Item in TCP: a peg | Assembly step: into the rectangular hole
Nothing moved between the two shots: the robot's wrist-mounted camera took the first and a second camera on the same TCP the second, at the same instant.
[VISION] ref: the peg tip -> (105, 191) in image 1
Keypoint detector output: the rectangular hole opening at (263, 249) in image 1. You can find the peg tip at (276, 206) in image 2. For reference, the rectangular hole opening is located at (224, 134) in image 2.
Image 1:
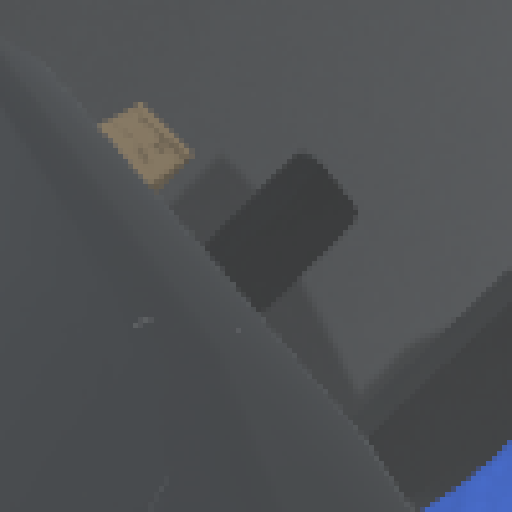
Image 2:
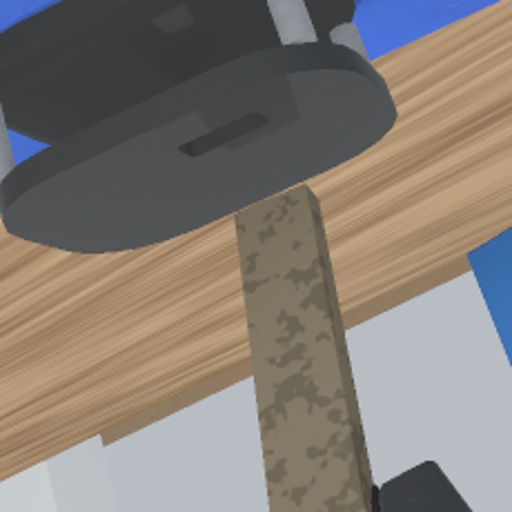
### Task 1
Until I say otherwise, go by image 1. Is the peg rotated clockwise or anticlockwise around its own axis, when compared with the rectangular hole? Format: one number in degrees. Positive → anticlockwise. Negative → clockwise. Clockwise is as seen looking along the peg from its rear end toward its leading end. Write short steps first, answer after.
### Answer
Across its leading end, its midline runs from (79, 165) to (131, 218)
Matched to the rectangular hole, that would run from (79, 165) to (131, 218)
So it's rolled about 0°
=> 0

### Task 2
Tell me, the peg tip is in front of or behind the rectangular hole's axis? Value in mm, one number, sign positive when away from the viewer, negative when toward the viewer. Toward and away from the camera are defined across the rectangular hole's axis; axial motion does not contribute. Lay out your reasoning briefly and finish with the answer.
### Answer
Image 1: leading end at (105, 191), rectangular hole at (263, 249)
Image 2: leading end at (276, 206), rectangular hole at (224, 134)
Let g be the gap along the axis, d the offset away from image 1's camera, and s the offset downward in image 1
s ≈ -0.6 mm
In image 1 it looks 10.8 mm out along the axis: 0.47 g + 0.88 d = 10.8
In image 2 it looks 12.6 mm out along the axis: 0.93 g + 0.24 d - 0.28 s = 12.6
Solving: g = 11.8 mm, d = 6.0 mm
=> 6.0

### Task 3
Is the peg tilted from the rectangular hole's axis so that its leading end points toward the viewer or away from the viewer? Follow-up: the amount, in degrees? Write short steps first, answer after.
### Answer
Leading end at (105, 191)
10 mm back along its center line: (68, 215)
If it were straight, that would be at (24, 166)
The difference has a component of 48.2 px toward the viewer
At about 13.49 px/mm, that's 48.2 / 13.49 = 3.6 mm
Its rear end leans asin(3.6 / 10) = 21° that way, so its leading end points away from the viewer
=> Away, 21 degrees

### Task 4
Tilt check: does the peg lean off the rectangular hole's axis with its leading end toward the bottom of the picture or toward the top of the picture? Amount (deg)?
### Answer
Up, 12 degrees

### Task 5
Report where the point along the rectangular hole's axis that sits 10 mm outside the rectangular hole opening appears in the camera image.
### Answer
(192, 227)

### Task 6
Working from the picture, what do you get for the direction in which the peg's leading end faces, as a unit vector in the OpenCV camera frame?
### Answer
[0.31, -0.07, 0.95]

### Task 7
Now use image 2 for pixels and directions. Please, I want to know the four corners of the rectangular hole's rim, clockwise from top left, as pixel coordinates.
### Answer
(174, 148), (256, 110), (272, 121), (193, 158)

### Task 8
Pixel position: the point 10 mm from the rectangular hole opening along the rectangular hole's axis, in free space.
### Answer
(243, 195)

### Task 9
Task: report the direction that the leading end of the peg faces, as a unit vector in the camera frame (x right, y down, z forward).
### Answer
[-0.16, -0.68, 0.71]

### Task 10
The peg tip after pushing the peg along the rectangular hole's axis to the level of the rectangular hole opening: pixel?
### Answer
(252, 136)

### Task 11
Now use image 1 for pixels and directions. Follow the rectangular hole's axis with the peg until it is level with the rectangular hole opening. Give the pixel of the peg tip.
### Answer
(193, 218)
